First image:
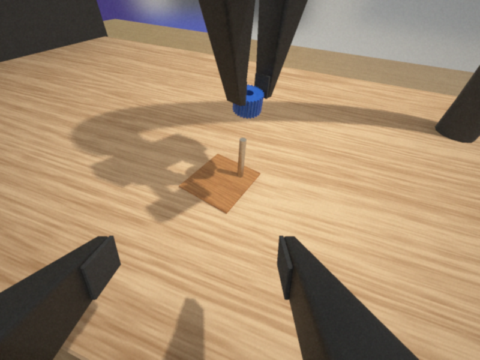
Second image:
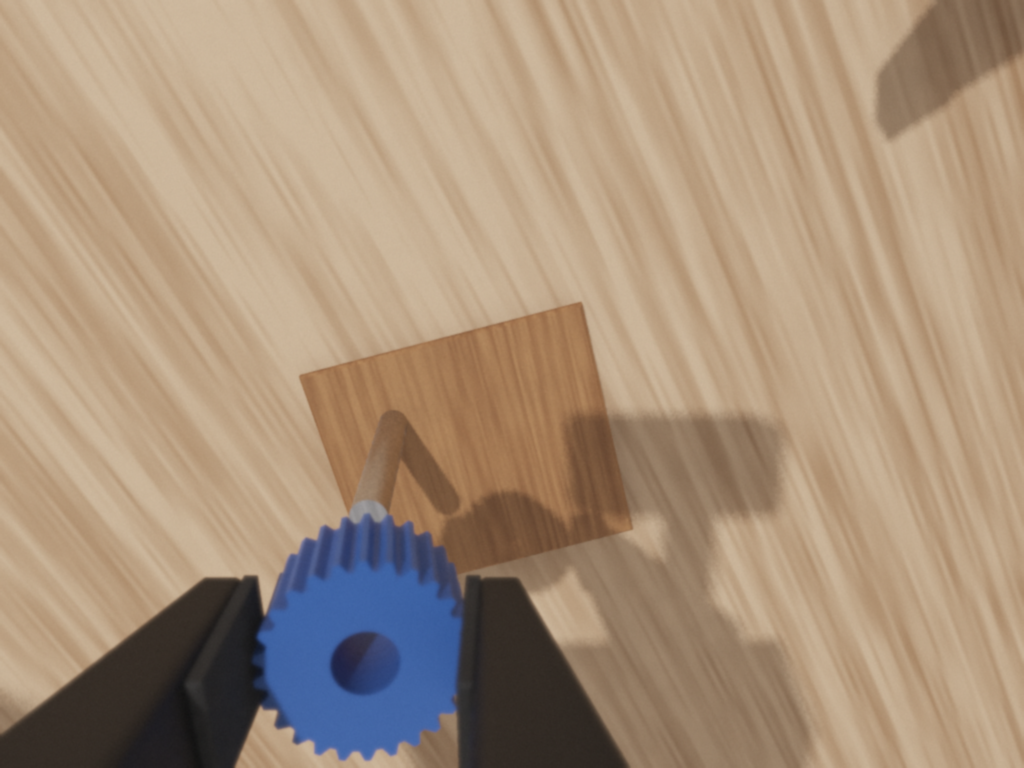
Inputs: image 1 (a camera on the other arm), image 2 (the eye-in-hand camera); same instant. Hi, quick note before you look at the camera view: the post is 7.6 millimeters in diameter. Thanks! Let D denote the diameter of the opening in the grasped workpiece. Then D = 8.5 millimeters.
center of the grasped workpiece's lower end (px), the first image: x=246, y=109
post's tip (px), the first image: x=243, y=139
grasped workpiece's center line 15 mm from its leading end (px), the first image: x=248, y=94
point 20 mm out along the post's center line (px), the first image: x=244, y=122
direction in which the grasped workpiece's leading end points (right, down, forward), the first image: [-0.07, 0.58, 0.81]
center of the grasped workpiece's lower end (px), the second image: x=369, y=600
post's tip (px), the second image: x=368, y=517
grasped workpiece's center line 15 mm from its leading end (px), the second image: x=366, y=655
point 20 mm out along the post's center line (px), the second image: x=353, y=572
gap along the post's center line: 38.7 mm
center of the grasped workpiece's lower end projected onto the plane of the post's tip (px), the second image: x=393, y=486
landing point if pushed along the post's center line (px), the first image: x=243, y=144
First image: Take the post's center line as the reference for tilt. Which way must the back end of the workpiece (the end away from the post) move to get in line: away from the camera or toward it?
Away from the camera
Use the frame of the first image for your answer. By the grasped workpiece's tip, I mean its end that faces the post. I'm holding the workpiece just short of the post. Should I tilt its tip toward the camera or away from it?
Toward the camera.
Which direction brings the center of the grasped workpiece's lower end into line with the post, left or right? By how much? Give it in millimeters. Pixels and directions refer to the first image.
left, 1.3 mm
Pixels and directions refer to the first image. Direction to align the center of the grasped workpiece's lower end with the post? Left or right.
left
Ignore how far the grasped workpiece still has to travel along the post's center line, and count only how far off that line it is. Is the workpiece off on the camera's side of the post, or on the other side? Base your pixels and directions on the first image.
the camera's side
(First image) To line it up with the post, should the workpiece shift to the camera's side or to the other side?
the other side
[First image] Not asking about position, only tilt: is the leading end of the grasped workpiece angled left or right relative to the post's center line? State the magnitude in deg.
left, 1°
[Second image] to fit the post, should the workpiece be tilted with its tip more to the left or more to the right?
right
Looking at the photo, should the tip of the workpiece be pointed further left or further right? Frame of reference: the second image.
It should be pointed further right.
